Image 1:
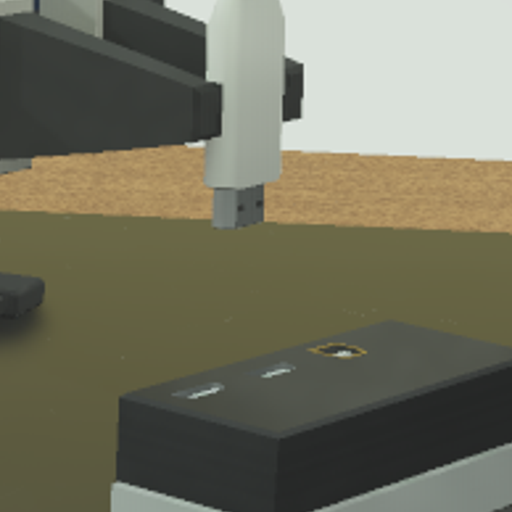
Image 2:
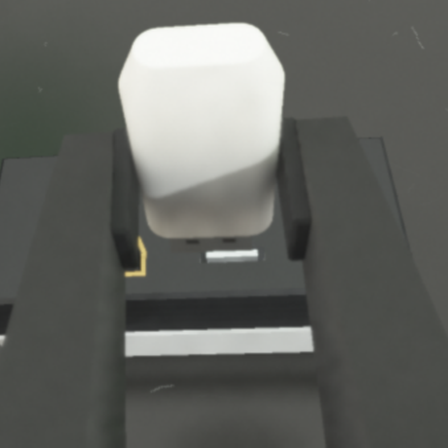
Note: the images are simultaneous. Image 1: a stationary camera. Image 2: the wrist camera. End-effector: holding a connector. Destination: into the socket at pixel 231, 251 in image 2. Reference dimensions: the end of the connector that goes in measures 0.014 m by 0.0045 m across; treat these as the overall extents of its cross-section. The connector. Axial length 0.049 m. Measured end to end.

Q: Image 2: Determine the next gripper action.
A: Shift the connector 3.9 mm right and 13.0 mm to the far side. Then slide it straight in.
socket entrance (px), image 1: [272, 370]
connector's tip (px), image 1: [240, 224]
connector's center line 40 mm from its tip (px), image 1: [246, 35]
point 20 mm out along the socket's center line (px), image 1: [278, 277]
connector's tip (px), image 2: [211, 241]
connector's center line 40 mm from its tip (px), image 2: [201, 93]
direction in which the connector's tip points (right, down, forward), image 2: [0.10, 0.61, 0.79]
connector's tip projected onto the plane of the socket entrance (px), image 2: [218, 308]
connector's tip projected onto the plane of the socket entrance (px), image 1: [233, 355]
